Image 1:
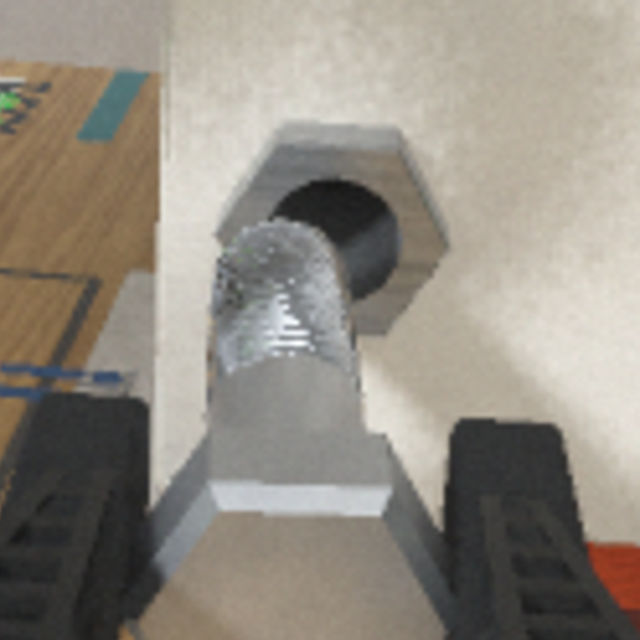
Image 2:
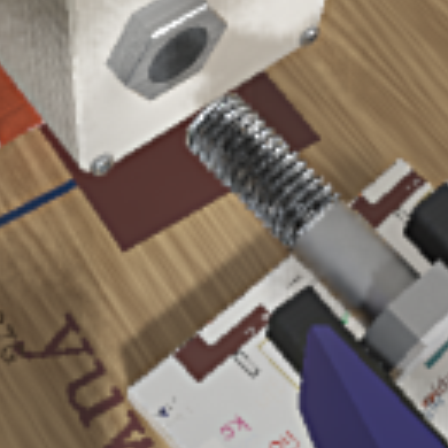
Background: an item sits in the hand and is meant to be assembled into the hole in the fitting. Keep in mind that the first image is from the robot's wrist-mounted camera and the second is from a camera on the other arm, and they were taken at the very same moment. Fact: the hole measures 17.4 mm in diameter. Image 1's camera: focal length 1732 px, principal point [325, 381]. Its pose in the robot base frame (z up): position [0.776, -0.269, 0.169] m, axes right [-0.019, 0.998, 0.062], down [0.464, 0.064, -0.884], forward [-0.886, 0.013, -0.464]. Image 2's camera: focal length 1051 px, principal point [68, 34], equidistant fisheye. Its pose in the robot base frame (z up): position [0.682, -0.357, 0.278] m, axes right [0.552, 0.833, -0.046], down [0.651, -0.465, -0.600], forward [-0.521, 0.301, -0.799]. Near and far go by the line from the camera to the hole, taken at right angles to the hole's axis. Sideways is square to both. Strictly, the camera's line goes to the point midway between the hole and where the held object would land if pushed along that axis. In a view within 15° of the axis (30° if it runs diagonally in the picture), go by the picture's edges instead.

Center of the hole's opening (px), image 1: [332, 243]
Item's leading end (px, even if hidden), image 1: [280, 280]
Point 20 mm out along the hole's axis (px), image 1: [330, 310]
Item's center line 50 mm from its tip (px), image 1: [288, 508]
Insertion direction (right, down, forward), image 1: [0.02, -0.46, 0.89]
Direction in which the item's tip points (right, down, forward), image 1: [-0.04, -0.46, 0.89]
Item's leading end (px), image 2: [210, 119]
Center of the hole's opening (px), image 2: [178, 55]
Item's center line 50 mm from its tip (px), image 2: [372, 281]
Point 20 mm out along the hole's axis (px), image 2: [232, 115]
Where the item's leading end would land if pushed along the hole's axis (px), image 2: [157, 59]
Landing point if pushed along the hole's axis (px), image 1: [286, 216]

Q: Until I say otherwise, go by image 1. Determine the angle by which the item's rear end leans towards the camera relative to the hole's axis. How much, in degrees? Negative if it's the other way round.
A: 0

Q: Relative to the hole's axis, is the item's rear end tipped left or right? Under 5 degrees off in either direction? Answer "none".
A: none

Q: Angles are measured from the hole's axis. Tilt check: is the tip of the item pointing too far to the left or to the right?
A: left

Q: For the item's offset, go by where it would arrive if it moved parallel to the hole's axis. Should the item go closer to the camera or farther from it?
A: Farther

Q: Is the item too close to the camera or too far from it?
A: Too close

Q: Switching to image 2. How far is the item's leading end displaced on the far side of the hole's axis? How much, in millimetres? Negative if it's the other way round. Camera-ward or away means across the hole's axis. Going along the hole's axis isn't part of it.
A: -5

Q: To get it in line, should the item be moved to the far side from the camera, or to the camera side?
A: To the far side from the camera, 5 mm.
